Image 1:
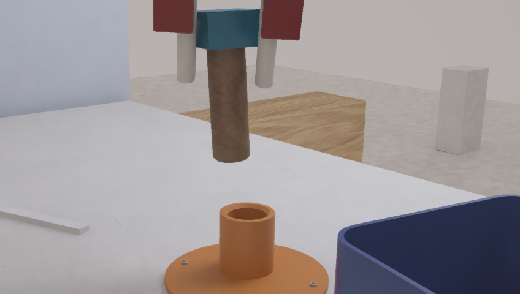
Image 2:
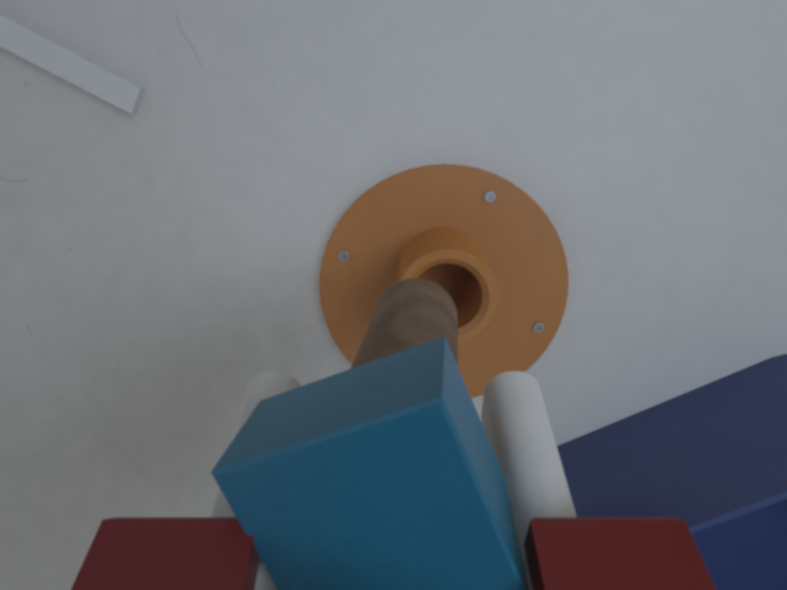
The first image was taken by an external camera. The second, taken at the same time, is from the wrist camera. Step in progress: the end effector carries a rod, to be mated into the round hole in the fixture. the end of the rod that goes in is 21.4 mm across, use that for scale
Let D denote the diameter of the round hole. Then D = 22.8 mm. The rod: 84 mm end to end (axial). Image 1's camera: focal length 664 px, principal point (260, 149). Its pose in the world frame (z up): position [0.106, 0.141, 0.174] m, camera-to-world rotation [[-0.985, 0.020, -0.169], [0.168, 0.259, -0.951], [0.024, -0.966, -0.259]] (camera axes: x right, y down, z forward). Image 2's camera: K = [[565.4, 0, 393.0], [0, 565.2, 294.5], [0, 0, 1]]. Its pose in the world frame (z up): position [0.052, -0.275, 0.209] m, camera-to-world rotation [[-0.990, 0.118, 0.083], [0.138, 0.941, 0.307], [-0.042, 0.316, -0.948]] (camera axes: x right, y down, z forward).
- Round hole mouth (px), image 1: (247, 211)
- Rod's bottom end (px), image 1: (231, 158)
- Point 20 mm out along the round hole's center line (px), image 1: (248, 178)
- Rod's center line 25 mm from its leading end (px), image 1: (229, 116)
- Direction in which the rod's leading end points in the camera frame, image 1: [0.04, 0.97, 0.24]
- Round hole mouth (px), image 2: (447, 299)
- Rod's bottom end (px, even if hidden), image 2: (416, 315)
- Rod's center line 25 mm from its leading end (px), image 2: (409, 352)
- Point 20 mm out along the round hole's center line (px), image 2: (450, 322)
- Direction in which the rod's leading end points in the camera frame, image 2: [0.11, -0.30, 0.95]
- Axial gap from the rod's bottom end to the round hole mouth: 30 mm
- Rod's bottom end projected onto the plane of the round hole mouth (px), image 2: (417, 281)
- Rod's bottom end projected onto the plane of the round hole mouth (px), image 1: (230, 207)

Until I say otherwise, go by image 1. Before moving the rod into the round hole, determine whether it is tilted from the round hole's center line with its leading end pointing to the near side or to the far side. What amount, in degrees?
Near side, 1°

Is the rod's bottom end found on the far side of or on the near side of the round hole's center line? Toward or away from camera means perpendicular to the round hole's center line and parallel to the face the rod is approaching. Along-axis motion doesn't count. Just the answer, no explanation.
Far side

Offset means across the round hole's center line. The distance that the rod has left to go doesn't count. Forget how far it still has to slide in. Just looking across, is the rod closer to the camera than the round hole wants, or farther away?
farther away
